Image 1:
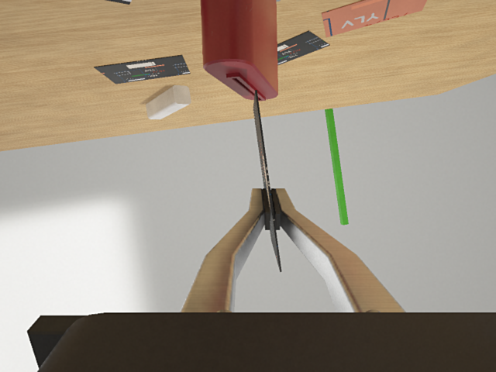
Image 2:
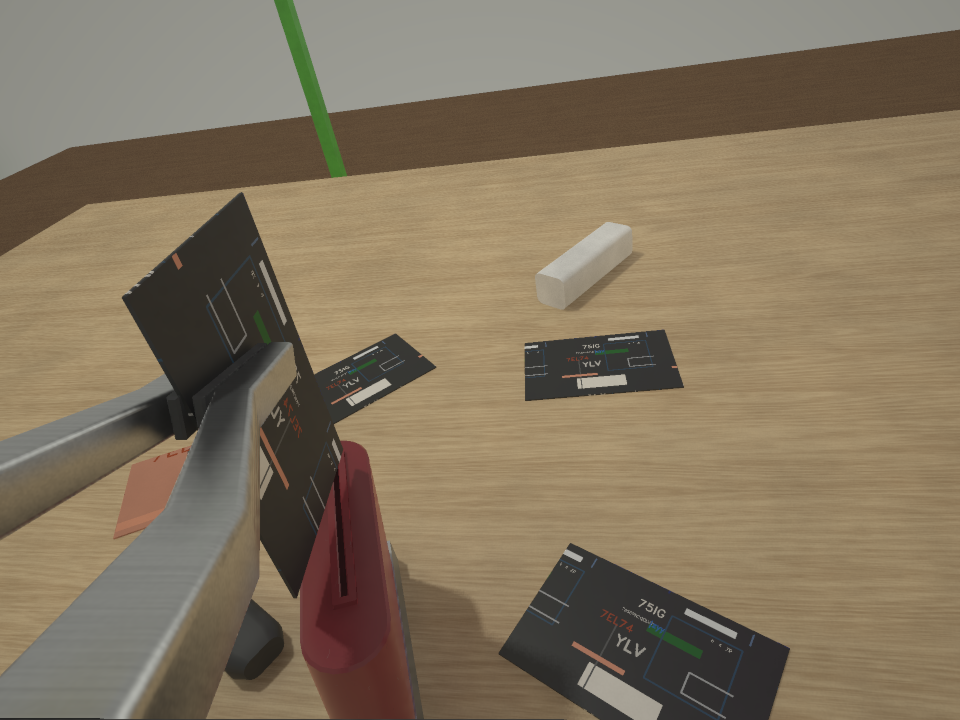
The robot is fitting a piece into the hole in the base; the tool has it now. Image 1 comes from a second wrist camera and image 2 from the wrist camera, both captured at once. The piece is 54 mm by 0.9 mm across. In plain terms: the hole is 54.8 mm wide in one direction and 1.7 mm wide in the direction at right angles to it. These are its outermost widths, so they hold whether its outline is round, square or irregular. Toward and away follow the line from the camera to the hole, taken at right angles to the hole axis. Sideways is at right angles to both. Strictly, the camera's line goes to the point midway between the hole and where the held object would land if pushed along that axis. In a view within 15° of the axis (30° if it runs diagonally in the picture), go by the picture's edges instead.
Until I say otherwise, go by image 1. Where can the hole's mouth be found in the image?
(249, 91)
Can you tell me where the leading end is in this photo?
(254, 100)
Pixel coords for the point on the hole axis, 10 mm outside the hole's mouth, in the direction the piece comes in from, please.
(249, 109)
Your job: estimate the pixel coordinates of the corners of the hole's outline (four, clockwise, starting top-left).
(232, 79), (236, 78), (261, 100), (258, 100)
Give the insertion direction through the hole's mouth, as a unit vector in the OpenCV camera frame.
[-0.03, -1.00, -0.08]
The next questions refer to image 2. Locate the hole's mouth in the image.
(338, 515)
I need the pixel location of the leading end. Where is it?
(322, 514)
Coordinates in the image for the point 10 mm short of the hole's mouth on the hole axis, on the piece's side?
(332, 493)
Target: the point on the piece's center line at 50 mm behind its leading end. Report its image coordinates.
(258, 375)
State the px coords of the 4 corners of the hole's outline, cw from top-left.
(331, 455), (337, 454), (347, 592), (340, 593)
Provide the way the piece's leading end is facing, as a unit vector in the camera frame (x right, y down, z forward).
[0.14, 0.82, 0.56]
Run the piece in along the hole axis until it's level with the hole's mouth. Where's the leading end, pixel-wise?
(326, 528)
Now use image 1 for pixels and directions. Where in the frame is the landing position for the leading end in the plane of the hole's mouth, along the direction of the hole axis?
(254, 89)
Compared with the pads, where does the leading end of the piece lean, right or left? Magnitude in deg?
Left, 8°
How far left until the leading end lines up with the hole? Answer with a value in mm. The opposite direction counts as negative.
+2.8
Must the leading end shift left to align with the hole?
Yes
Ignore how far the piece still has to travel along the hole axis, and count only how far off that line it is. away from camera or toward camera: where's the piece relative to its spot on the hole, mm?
toward camera, 4.4 mm
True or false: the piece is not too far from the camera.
True
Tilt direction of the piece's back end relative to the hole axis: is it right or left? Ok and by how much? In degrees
Right, 6°
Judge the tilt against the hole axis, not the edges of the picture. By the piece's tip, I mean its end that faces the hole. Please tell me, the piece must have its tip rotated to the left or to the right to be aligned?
To the right.
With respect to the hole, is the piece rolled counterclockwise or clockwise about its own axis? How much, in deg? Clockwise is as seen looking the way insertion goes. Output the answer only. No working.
Clockwise, 15°
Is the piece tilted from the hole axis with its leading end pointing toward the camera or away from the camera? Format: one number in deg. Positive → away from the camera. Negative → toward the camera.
-1
